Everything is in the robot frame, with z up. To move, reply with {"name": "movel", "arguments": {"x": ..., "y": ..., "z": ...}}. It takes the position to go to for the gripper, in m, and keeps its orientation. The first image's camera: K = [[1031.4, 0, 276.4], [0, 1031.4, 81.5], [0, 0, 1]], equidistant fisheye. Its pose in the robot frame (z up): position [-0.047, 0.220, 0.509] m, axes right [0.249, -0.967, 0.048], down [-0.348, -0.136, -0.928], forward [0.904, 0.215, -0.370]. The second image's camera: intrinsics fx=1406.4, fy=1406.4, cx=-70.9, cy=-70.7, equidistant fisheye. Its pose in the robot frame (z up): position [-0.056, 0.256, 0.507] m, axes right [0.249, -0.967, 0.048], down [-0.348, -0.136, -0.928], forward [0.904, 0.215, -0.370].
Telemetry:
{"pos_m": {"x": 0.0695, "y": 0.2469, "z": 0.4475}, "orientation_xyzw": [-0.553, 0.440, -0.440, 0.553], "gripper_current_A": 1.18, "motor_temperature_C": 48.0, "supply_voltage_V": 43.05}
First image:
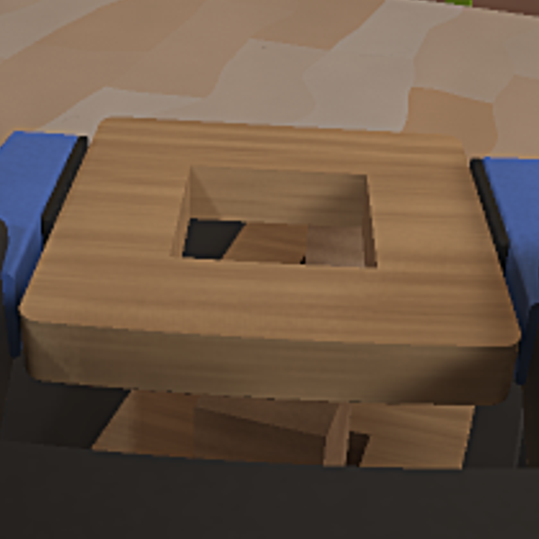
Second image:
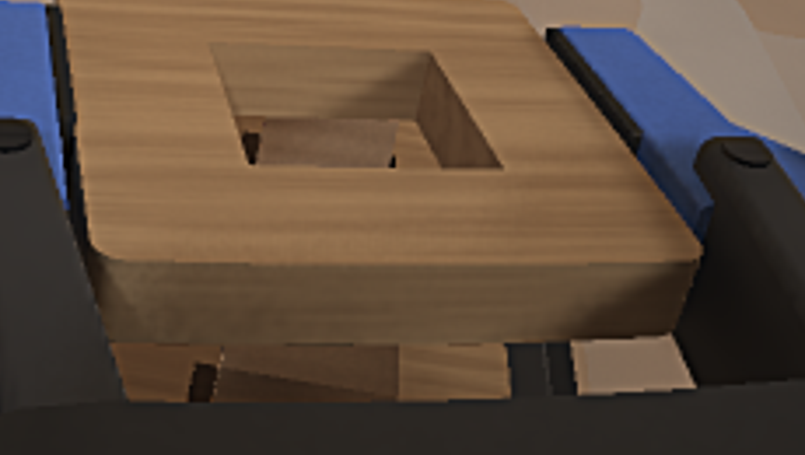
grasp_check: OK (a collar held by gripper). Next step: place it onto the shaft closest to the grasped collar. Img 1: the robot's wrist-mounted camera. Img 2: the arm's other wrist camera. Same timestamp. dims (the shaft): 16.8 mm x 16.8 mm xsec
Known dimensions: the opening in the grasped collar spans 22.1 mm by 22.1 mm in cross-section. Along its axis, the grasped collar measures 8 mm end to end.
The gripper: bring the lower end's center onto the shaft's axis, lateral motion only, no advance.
{"name": "movel", "arguments": {"x": 0.0701, "y": 0.2454, "z": 0.4475}}
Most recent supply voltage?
43.05 V
